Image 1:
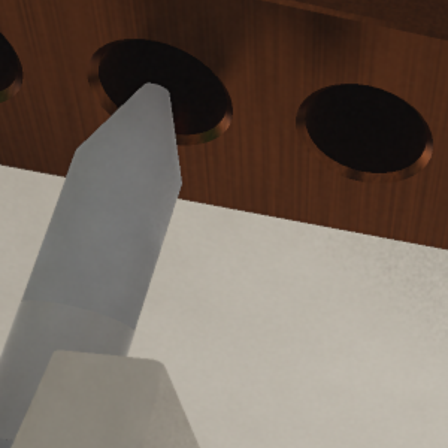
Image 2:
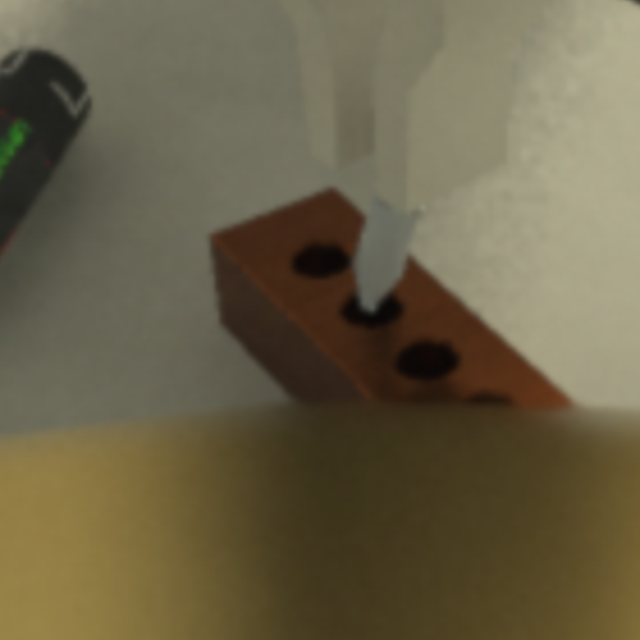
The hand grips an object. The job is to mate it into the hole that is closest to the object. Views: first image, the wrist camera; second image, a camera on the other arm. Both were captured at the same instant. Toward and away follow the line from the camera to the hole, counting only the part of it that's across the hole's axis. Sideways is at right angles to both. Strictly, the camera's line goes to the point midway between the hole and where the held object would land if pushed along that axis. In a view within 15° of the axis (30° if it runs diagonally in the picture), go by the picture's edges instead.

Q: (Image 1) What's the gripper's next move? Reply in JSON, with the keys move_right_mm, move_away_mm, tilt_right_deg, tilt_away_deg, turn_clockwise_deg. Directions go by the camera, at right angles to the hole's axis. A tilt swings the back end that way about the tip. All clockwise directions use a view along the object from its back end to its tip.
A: {"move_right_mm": 0.5, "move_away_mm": 0.9, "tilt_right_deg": -6, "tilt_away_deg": -19, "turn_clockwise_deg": 0}
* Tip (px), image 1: (156, 89)
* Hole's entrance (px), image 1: (161, 94)
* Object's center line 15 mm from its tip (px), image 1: (98, 260)
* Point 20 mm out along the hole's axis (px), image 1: (70, 286)
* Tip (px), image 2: (367, 306)
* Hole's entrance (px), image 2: (371, 306)
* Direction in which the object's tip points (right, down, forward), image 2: [-0.24, 0.84, 0.49]
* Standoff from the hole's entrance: 0 mm
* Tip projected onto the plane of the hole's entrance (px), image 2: (367, 309)
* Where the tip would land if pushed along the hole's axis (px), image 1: (158, 85)
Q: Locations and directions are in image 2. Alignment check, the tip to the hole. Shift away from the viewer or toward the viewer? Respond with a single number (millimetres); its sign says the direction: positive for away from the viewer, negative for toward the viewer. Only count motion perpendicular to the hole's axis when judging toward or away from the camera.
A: +1
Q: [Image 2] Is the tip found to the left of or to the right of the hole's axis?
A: Left
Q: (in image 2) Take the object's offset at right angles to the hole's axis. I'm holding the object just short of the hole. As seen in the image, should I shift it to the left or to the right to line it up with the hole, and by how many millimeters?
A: To the right, 1 mm
